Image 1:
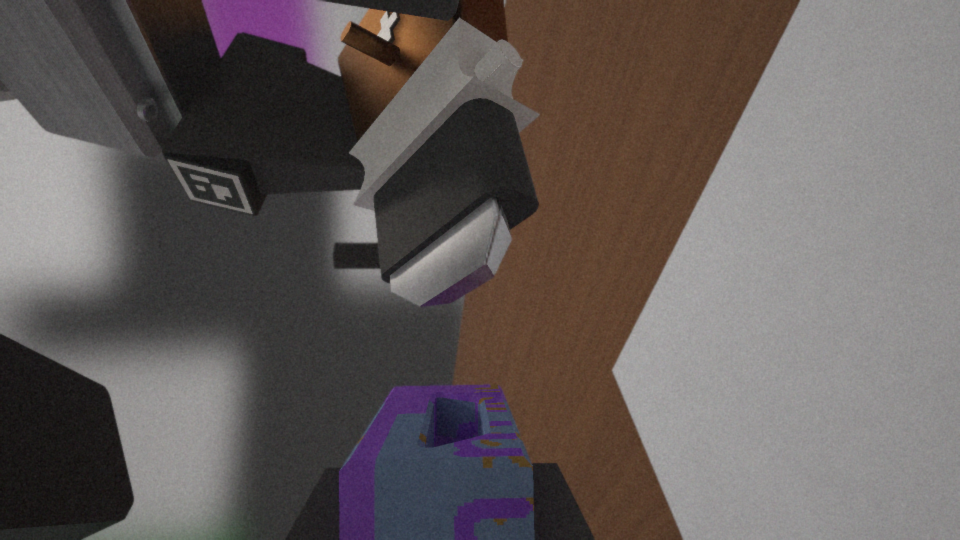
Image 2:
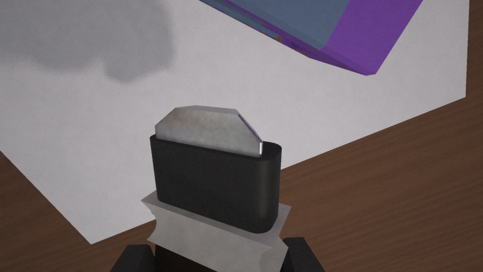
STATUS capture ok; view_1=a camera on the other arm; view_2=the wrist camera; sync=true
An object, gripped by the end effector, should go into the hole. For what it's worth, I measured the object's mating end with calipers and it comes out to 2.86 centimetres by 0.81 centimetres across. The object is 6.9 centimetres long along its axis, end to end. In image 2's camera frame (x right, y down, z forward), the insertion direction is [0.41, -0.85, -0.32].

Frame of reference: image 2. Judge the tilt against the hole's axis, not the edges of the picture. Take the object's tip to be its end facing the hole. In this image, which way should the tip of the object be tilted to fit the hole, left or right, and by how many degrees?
Right, 24 degrees
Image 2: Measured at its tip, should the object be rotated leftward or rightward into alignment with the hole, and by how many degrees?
Rightward, 24°
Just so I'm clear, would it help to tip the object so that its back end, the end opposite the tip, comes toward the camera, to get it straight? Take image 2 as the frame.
No
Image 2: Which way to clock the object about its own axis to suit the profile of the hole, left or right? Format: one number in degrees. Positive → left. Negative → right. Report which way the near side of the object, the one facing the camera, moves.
-42
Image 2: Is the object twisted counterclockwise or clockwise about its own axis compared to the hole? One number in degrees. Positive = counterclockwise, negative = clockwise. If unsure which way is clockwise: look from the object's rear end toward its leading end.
42
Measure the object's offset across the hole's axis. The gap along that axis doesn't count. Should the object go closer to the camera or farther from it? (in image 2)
Closer
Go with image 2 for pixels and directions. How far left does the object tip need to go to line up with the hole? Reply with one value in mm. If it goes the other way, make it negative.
-0.7
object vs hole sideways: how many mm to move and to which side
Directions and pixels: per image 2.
0.7 mm, right
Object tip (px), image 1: (461, 288)
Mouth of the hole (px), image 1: (456, 413)
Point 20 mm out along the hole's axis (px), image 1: (454, 289)
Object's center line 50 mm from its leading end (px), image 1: (421, 69)
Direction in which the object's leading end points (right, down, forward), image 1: [0.17, 0.89, -0.43]
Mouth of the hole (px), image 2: (249, 22)
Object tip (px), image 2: (210, 109)
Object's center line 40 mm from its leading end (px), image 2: (216, 247)
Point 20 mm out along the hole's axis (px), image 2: (212, 111)
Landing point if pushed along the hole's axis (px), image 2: (246, 21)
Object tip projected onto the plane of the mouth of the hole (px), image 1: (462, 414)
